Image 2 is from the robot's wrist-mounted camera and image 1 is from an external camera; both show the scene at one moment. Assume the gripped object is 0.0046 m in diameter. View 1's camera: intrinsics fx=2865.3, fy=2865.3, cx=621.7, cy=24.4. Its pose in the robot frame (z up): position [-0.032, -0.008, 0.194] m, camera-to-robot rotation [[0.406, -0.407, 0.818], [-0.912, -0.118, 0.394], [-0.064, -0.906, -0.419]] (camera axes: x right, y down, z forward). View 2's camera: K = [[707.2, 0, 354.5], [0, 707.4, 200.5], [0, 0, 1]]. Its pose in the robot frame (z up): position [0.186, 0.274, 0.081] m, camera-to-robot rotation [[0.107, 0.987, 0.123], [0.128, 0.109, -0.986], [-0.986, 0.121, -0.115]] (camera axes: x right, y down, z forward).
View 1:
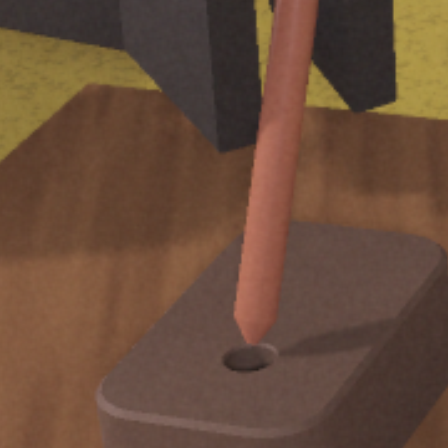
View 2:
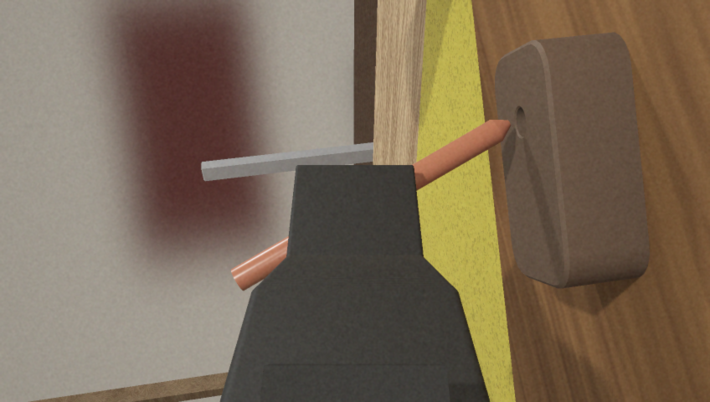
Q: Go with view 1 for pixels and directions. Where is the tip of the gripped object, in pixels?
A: (252, 343)
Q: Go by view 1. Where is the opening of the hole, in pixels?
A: (250, 357)
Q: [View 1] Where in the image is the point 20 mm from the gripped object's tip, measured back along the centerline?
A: (276, 160)
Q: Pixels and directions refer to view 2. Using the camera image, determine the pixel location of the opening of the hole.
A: (520, 122)
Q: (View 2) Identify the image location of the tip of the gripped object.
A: (509, 123)
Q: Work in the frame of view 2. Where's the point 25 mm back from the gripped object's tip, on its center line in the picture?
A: (392, 190)
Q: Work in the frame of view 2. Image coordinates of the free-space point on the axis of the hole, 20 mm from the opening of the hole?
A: (414, 134)
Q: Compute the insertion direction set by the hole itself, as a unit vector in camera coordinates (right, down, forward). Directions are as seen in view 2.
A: [0.99, -0.12, 0.11]
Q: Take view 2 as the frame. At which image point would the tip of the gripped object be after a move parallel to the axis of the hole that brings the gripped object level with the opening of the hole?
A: (519, 121)
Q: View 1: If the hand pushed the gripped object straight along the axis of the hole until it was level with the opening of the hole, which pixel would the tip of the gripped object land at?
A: (254, 358)
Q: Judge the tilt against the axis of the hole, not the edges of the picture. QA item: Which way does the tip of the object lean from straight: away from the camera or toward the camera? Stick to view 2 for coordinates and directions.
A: The tip leans 3° toward the camera.
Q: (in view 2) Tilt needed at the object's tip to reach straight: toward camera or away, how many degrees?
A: Away, 3°
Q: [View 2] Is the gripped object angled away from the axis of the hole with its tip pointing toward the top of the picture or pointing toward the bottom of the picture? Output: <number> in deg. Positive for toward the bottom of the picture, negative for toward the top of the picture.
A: -23
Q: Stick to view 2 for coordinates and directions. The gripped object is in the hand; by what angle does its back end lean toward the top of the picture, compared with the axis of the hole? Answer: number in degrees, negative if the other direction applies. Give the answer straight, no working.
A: -23
